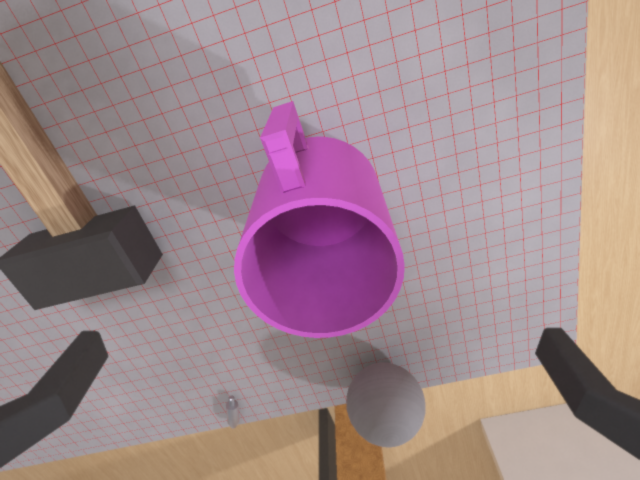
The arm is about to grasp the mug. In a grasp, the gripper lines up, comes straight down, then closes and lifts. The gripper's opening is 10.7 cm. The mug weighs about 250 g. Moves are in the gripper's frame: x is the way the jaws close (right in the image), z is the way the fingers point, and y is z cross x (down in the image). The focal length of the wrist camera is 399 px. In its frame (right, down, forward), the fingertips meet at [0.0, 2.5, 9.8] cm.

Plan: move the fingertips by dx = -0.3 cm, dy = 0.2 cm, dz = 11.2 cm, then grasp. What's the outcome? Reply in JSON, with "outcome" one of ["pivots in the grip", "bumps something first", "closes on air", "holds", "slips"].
{"outcome": "holds"}

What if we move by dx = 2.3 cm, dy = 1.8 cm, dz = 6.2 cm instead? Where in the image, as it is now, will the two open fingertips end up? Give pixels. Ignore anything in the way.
[244, 263] and [509, 261]

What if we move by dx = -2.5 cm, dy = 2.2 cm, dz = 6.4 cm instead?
[129, 270] and [389, 269]

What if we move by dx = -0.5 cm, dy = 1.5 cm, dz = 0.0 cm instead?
[101, 385] and [505, 382]

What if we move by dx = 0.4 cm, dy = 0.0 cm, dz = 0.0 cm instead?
[118, 344] and [553, 341]

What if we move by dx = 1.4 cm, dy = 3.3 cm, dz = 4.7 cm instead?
[220, 317] and [494, 315]

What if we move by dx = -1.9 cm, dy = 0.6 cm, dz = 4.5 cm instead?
[113, 263] and [418, 261]
